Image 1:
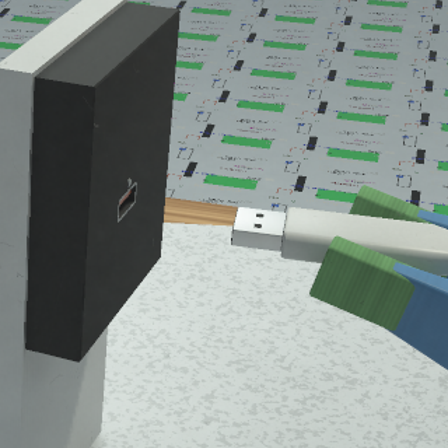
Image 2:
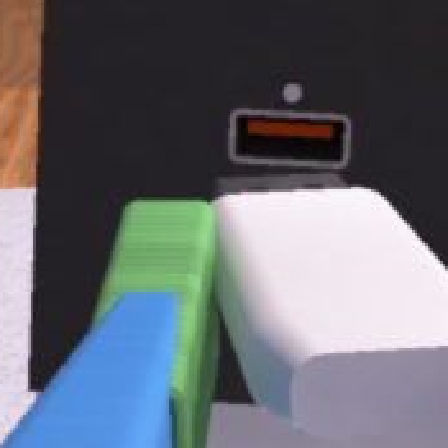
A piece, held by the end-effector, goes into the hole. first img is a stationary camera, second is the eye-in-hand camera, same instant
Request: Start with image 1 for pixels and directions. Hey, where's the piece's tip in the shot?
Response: [234, 225]
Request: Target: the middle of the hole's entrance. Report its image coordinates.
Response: [127, 201]
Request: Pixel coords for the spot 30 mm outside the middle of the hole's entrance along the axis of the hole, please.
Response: [244, 224]
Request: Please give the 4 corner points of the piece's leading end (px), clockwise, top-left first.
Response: [237, 206], [236, 222], [230, 245], [232, 229]
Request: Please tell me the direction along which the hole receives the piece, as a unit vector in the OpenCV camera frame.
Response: [-0.89, -0.20, 0.41]
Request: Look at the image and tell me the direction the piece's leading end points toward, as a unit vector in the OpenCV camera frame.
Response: [-0.95, -0.13, 0.28]
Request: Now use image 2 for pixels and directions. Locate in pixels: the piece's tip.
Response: [276, 197]
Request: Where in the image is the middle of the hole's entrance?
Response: [289, 138]
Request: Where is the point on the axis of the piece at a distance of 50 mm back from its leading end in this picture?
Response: [386, 382]
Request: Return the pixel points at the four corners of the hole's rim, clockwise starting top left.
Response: [236, 113], [345, 120], [343, 163], [233, 156]
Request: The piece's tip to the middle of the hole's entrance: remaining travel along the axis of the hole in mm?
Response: 27.7 mm
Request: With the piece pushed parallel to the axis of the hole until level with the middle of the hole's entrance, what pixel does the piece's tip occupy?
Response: [282, 142]
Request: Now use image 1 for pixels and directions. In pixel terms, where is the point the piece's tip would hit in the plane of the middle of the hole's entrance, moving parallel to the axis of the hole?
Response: [126, 204]
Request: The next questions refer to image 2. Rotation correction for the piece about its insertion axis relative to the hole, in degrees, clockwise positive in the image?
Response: +4
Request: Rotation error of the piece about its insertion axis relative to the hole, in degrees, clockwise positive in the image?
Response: -4
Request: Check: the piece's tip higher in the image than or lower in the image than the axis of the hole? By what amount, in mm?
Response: lower, 0.4 mm
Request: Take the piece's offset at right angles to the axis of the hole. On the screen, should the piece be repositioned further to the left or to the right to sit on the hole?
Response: It should be repositioned further to the right.
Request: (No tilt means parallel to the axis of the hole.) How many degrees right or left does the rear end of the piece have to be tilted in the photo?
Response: 10° left.
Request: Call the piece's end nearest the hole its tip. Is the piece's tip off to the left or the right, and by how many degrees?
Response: The left, 10°
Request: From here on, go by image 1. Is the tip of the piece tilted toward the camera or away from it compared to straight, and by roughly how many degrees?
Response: Toward the camera, 9°
